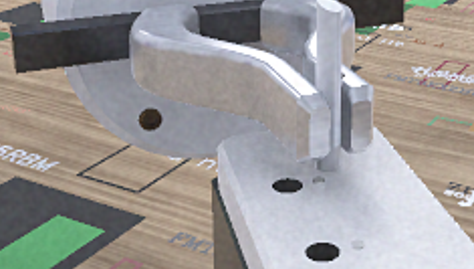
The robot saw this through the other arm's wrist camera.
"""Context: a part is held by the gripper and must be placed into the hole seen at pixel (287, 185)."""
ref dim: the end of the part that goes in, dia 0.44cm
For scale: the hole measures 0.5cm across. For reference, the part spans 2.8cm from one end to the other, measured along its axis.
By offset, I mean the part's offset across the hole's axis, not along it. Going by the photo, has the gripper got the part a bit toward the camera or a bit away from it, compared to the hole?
A bit away from the camera, 2.8 mm.
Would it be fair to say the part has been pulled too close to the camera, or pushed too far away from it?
pushed
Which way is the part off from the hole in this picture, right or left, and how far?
Right, 6.6 mm
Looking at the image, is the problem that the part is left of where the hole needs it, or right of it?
It's right of it.
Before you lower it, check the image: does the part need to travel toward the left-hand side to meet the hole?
Yes
